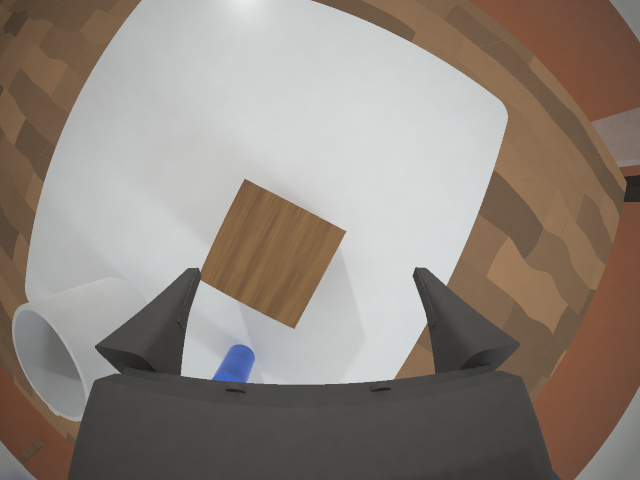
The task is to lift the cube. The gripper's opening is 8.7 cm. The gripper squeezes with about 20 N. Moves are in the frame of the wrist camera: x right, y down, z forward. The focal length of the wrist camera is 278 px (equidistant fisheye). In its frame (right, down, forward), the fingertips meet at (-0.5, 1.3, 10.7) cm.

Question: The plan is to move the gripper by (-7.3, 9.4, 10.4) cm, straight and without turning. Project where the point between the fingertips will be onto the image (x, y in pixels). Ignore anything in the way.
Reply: (228, 366)

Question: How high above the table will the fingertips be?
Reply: -1.1 cm

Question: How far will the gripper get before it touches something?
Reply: About 14.0 cm

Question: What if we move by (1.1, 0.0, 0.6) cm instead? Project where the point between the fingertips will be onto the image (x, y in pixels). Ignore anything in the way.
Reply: (334, 271)
